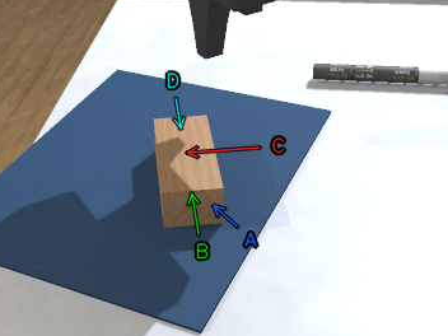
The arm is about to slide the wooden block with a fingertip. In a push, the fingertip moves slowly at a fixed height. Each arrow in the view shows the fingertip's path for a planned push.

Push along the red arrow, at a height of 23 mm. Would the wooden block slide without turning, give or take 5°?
No
